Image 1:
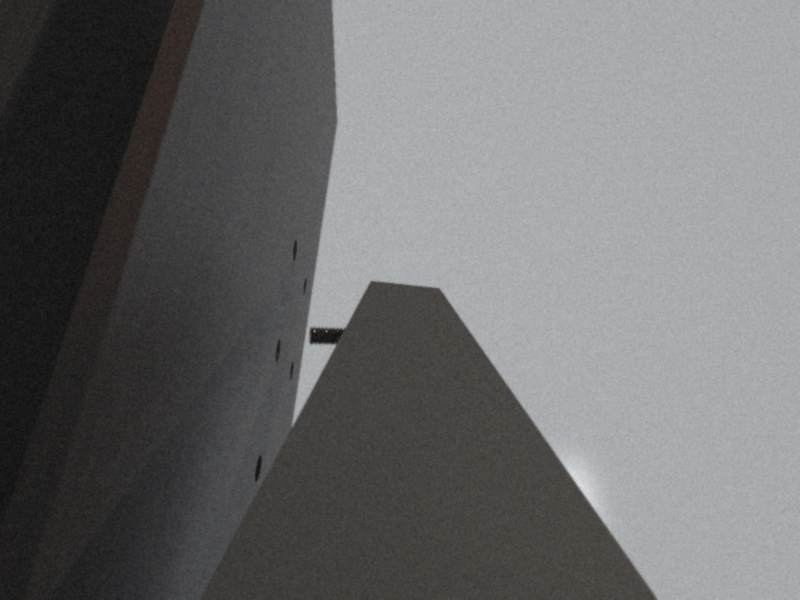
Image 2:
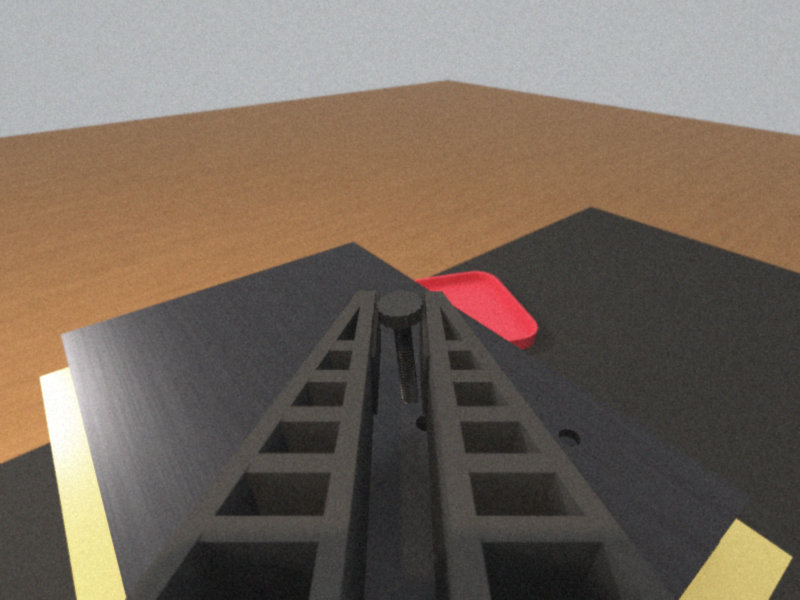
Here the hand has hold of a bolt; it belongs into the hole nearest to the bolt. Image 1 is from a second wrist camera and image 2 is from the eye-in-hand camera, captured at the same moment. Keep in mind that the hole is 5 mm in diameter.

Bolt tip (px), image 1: (310, 335)
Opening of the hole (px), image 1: (278, 350)
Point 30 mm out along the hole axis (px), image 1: (416, 364)
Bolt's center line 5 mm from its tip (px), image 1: (334, 336)
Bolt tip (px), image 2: (410, 399)
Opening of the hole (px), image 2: (426, 423)
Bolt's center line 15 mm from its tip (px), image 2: (404, 349)
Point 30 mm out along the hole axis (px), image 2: (430, 322)
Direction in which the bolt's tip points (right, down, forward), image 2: [0.09, 0.84, 0.54]
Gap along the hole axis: 6.6 mm
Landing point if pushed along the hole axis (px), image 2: (410, 418)
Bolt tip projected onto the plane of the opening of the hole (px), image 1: (279, 332)
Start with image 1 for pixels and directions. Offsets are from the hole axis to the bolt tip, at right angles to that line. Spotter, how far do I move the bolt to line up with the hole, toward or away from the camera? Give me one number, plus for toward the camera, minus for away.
-1.3 mm
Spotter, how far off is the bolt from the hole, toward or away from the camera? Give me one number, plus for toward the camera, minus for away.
+1.3 mm
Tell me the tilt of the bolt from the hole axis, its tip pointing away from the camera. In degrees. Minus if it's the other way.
3
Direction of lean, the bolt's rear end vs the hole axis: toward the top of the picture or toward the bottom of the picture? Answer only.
Up
